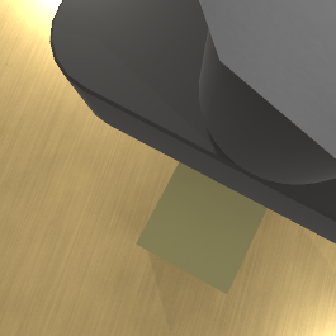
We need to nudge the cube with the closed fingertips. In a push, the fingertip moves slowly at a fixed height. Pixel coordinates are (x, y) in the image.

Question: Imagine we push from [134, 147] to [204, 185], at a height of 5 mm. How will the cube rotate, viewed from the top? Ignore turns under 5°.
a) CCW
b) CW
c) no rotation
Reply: b
